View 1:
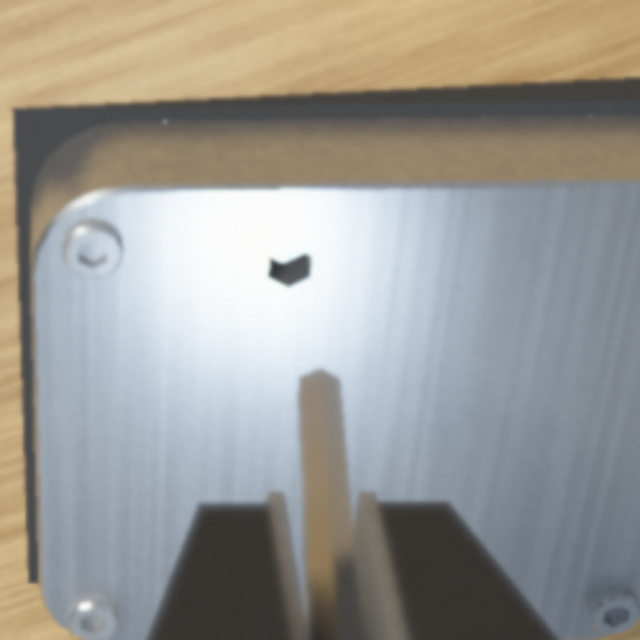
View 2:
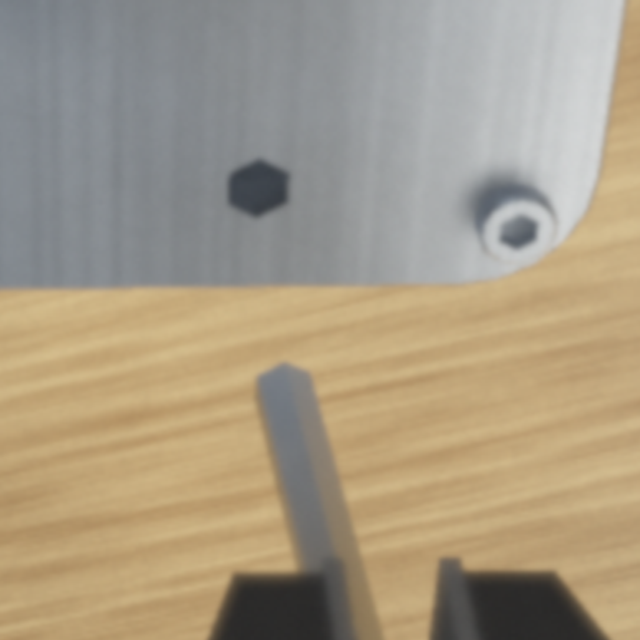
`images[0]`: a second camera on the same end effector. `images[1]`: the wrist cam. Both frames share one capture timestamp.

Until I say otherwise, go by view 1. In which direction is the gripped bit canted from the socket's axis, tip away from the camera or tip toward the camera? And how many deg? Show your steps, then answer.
If it were straight, the gripped bit would be seen about 38° from end-on
It's seen about 31° from end-on
Its rear end leans 38 - 31 = 7° toward the camera, so its tip points away from the camera
Answer: away, 7 degrees
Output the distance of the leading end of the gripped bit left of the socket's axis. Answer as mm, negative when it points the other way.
-0.4
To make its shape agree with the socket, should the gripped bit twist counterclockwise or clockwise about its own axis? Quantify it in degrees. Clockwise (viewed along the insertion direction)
counterclockwise, 1 degree
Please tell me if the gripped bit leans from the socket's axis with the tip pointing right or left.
right
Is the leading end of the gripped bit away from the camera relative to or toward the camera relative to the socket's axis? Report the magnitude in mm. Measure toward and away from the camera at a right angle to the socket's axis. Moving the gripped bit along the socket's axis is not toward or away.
toward, 1.7 mm
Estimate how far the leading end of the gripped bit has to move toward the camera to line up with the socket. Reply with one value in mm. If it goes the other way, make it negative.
-1.7
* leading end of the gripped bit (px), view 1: (318, 386)
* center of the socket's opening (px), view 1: (290, 267)
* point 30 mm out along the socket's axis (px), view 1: (333, 488)
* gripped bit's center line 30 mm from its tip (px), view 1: (333, 625)
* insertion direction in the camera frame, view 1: [-0.01, -0.62, 0.79]
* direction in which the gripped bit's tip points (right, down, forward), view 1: [0.09, -0.53, 0.85]
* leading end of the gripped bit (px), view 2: (281, 382)
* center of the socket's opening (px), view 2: (258, 188)
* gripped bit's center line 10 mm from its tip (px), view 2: (312, 499)
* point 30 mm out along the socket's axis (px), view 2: (298, 464)
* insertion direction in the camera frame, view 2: [-0.01, -0.61, 0.79]
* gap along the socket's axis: 19.7 mm
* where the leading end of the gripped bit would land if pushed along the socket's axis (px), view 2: (257, 211)
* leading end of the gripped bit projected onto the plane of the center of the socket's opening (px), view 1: (291, 250)
